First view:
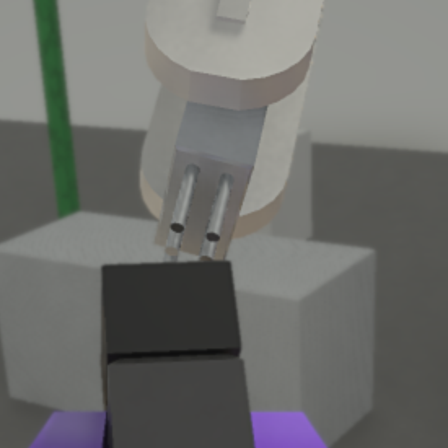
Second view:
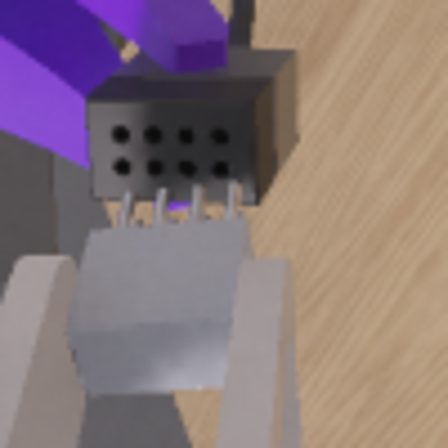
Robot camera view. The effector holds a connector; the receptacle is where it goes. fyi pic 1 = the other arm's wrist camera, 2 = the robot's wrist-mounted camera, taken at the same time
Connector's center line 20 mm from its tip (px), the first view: (221, 128)
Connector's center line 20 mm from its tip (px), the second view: (160, 339)
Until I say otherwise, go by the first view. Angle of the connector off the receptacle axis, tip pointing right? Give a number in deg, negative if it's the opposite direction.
-16
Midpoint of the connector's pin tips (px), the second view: (185, 206)
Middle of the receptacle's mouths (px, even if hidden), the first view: (160, 313)
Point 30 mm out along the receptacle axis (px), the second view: (79, 257)
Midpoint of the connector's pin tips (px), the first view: (185, 267)
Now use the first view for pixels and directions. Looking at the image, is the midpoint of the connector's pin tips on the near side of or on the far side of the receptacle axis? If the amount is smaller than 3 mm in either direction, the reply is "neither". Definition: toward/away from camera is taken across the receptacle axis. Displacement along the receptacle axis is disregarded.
Far side
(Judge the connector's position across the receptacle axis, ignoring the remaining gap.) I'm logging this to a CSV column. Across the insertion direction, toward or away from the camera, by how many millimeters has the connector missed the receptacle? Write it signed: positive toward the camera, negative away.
-4
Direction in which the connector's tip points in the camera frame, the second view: [0.00, -0.60, 0.80]
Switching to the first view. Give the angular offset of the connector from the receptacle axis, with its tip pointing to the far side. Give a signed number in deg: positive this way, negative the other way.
-9
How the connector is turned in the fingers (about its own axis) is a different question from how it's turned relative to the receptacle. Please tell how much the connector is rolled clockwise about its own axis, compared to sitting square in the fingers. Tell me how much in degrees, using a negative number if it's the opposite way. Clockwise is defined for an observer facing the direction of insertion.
-6
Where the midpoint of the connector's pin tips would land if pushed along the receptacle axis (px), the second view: (202, 183)
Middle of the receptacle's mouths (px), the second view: (170, 152)
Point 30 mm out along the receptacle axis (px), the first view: (137, 65)
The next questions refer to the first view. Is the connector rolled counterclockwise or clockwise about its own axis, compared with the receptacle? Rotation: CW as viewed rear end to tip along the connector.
Counterclockwise
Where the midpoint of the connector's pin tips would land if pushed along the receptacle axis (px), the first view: (192, 329)
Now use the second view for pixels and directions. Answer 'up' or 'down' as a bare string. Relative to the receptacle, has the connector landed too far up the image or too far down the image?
down
